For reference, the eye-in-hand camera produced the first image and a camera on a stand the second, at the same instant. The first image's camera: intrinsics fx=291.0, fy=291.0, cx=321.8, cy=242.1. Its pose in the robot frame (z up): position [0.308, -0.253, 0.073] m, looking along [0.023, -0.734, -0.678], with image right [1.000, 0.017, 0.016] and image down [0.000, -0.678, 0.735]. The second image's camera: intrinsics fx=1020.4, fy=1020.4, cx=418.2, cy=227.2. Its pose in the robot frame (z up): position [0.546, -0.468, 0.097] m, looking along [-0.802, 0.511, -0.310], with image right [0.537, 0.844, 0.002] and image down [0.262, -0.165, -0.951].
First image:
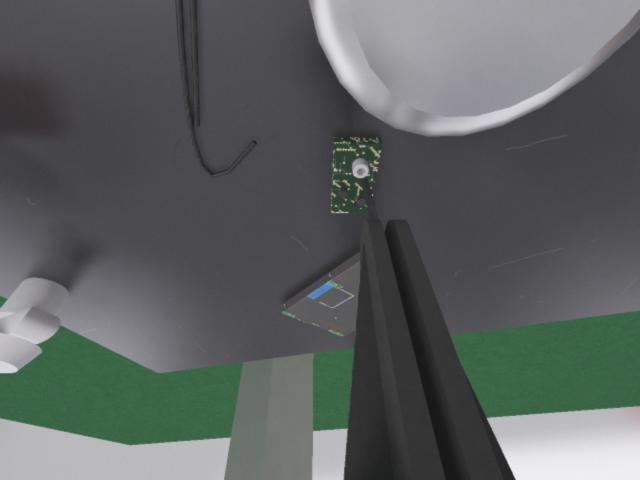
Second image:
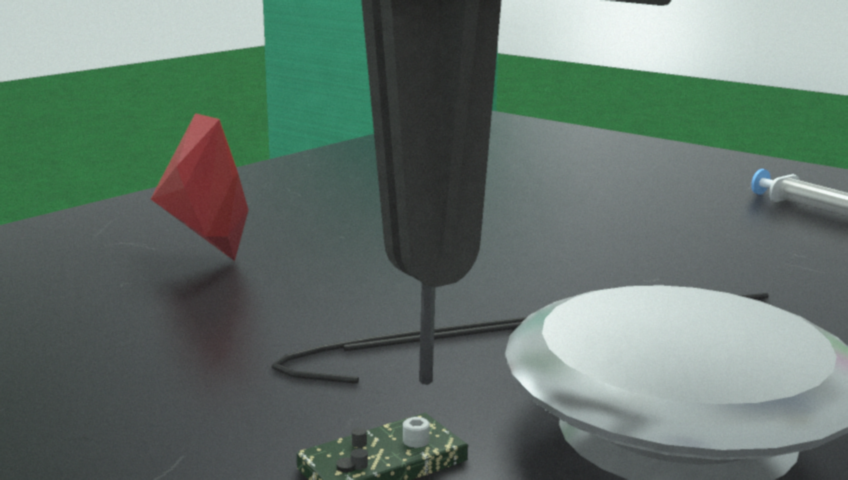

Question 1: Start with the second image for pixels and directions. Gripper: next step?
Roll the held driver bit 7° counterclockwise, as seen from its rear end. Shift the held driver bit 3 mm left and 2 mm closer to the camera. Then guide it straight in.
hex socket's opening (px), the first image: (360, 171)
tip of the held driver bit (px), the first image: (364, 180)
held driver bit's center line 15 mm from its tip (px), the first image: (370, 202)
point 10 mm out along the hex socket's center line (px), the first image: (363, 184)
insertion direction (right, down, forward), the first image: [-0.02, -0.73, 0.68]
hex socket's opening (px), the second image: (416, 422)
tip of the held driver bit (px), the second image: (425, 382)
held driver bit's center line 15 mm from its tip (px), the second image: (427, 333)
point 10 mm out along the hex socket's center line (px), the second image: (416, 390)
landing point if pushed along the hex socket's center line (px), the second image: (425, 419)
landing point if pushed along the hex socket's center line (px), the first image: (361, 165)
